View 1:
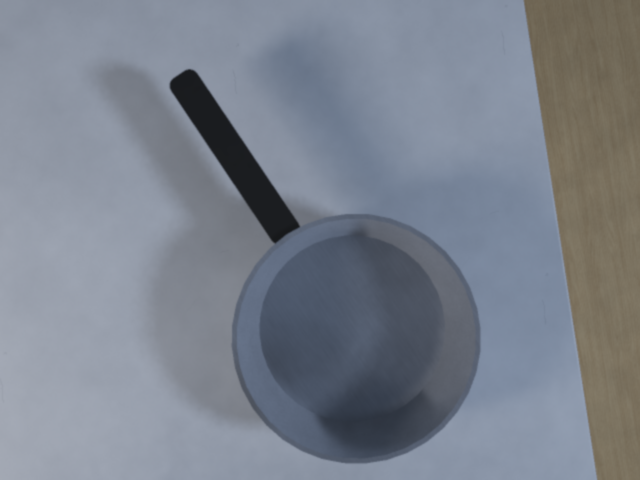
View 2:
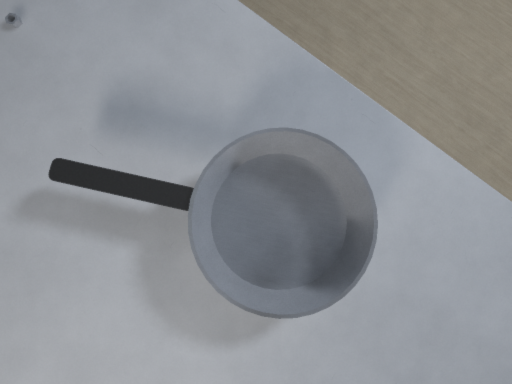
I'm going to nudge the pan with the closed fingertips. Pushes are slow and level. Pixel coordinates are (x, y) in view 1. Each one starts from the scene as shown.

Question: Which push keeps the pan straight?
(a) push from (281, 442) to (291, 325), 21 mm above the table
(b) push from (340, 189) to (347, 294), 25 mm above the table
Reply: (b)
